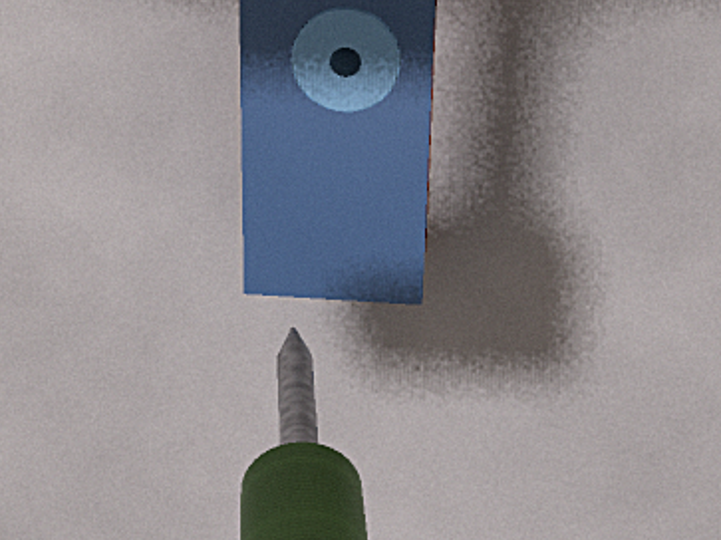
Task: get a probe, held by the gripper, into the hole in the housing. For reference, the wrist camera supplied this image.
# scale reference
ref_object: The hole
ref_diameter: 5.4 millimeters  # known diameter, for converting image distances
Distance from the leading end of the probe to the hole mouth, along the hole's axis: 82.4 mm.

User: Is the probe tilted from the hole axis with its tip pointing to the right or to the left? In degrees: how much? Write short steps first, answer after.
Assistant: Tip at x=293, y=329
30 mm back along its center line: x=302, y=513
If it were straight, that would be at x=257, y=503
The difference has a component of 45.8 px to the right
At about 10.89 px/mm, that's 45.8 / 10.89 = 4.2 mm
Its rear end leans asin(4.2 / 30) = 8° that way, so its tip points to the left
So: 8° left
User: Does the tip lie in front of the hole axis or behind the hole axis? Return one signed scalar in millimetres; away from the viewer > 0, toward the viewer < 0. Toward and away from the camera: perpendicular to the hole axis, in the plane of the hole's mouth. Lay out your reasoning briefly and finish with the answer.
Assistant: Tip at x=293, y=329, hole at x=345, y=62
Gap along the axis ≈ 82.4 mm
Pushed straight in, it lands at x=344, y=73
Its miss has a component of 10.6 px away from the viewer
Scale that way ≈ 5.42 px/mm
Offset = 10.6 / 5.42 = 2.0 mm
So: 2.0
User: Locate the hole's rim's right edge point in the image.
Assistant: x=360, y=65
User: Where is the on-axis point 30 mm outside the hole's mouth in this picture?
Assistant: x=331, y=131
